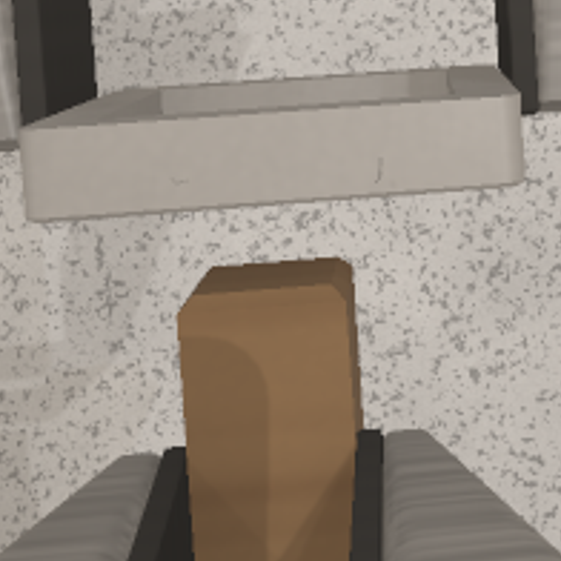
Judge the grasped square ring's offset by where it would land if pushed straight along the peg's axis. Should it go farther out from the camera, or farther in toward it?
Farther in toward the camera, 4 mm.
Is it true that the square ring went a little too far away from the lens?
Yes
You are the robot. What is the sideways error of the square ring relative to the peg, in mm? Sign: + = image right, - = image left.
+2 mm
